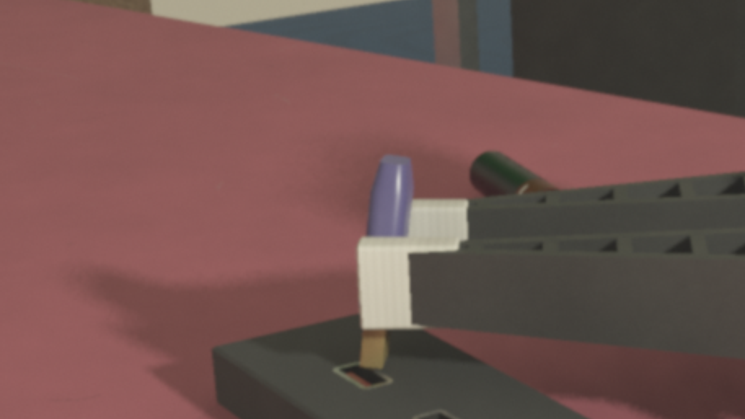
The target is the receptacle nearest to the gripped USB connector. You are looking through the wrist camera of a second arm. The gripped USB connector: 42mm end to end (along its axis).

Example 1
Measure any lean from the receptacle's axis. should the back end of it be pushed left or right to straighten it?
left
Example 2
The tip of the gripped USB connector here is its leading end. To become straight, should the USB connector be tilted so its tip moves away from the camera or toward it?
It should be tilted so its tip moves away from the camera.
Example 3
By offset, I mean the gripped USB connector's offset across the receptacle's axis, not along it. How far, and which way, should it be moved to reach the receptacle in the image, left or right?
2.4 mm left
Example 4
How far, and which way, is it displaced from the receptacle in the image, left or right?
2.4 mm right
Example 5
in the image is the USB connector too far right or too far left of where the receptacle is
too far right
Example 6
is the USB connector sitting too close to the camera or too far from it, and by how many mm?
too far from the camera, 5.0 mm
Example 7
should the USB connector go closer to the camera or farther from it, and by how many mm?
closer to the camera, 5.0 mm
